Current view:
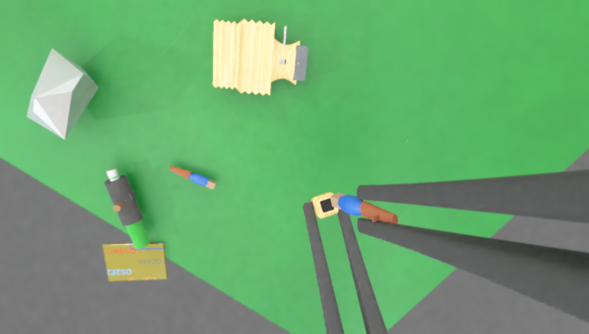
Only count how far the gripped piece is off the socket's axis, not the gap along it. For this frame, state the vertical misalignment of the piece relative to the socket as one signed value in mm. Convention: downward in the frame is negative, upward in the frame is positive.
+3.5 mm
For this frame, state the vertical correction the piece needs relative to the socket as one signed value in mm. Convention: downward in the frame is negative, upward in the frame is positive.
-3.5 mm
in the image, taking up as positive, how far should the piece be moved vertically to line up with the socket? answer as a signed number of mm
-3.5 mm
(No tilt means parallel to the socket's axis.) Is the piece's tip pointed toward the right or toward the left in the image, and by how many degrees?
Toward the left, 24°
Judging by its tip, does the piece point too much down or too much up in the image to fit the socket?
up
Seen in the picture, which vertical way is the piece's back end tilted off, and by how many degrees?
Down, 10°
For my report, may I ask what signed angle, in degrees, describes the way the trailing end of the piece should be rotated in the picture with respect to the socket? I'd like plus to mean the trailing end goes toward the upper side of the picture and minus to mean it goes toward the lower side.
+10°
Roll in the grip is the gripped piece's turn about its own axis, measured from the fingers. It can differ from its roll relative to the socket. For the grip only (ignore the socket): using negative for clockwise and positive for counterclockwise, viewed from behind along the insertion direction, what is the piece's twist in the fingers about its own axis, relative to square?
19°
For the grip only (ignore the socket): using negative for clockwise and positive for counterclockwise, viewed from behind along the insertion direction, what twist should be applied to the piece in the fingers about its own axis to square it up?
-19°
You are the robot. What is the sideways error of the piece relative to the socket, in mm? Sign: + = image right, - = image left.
+2.2 mm
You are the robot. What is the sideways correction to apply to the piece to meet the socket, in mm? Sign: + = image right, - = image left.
-2.2 mm
